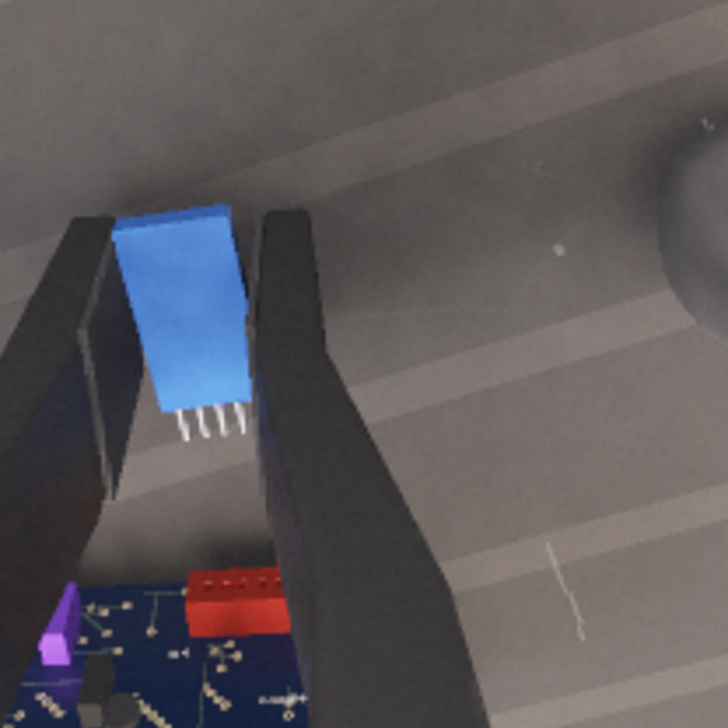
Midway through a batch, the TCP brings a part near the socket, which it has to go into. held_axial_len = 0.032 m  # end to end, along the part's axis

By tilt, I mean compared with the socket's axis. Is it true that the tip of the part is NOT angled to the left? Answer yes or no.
yes
